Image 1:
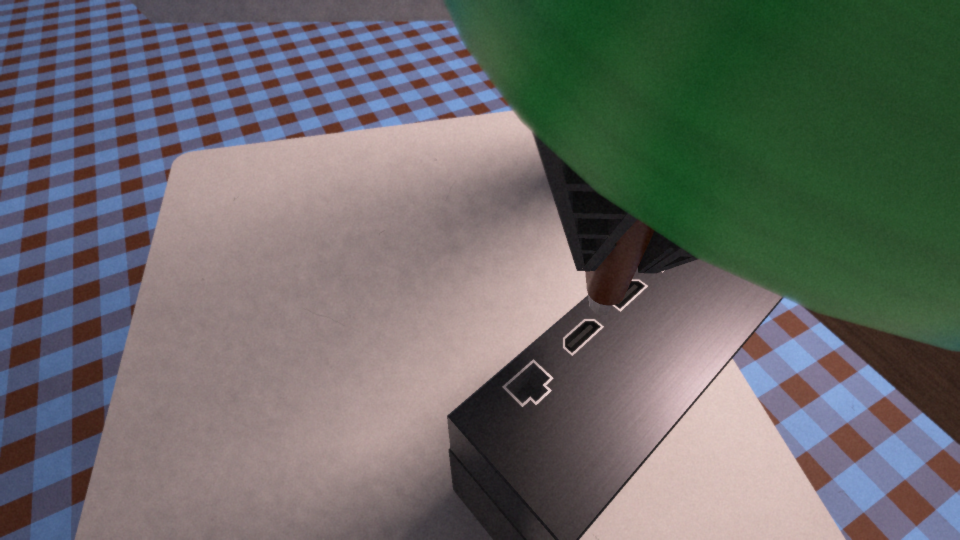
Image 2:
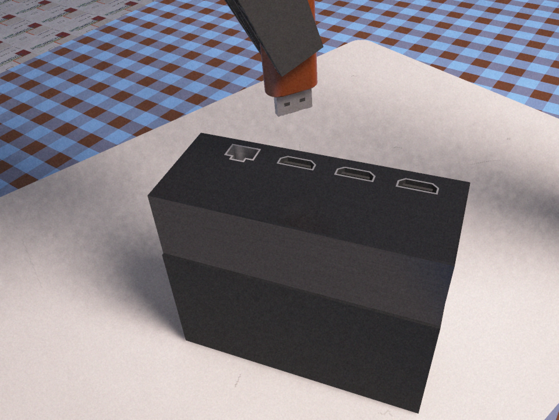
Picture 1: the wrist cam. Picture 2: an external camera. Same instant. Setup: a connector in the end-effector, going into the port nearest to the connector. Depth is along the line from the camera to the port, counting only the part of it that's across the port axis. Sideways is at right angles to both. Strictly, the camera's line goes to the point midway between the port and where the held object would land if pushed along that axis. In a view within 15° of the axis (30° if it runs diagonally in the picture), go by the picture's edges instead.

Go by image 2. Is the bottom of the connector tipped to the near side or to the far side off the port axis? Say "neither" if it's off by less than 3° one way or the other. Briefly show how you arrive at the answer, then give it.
If it were straight, the connector would be seen about 59° from end-on
It's seen about 60° from end-on
Its upper end leans 60 - 59 = 1° to the far side, so its bottom points to the near side
So: neither

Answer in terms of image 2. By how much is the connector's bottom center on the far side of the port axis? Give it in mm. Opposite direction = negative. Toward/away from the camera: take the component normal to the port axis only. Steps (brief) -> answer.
Image 2: bottom at (293, 109), port at (297, 162)
Image 1: bottom at (596, 292), port at (580, 334)
Let g be the gap along the axis, d the offset away from image 2's camera, and s the offset to the right in image 2
s ≈ -1.0 mm
In image 2 it looks 19.9 mm out along the axis: 0.8 g + 0.6 d = 19.9
In image 1 it looks -0.4 mm across the axis (right is positive): -1.0 d + 0.01 s = -0.4
Solving: g = 24.6 mm, d = 0.4 mm
So: +0.4

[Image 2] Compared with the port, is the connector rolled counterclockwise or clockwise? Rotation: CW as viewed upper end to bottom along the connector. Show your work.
Across its bottom, its midline runs from (275, 114) to (309, 104)
Matched to the port, that would run from (275, 107) to (310, 111)
So it's rolled about 44° counterclockwise
So: Counterclockwise

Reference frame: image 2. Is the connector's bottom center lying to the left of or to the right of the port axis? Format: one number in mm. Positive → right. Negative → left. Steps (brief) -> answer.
Bottom at (293, 109), port at (297, 162)
Gap along the axis ≈ 24.5 mm
Pushed straight in, it lands at (294, 161)
Its miss has a component of 2.4 px left
Scale that way ≈ 2.46 px/mm
Offset = 2.4 / 2.46 = 1.0 mm
So: -1.0

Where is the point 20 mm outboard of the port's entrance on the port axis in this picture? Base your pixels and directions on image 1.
(595, 299)

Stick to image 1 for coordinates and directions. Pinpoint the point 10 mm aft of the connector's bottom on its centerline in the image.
(603, 271)

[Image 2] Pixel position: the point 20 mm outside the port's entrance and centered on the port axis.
(295, 120)

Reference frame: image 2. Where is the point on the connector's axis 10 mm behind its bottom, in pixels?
(291, 85)

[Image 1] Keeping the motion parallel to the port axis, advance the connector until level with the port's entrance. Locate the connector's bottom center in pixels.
(578, 336)
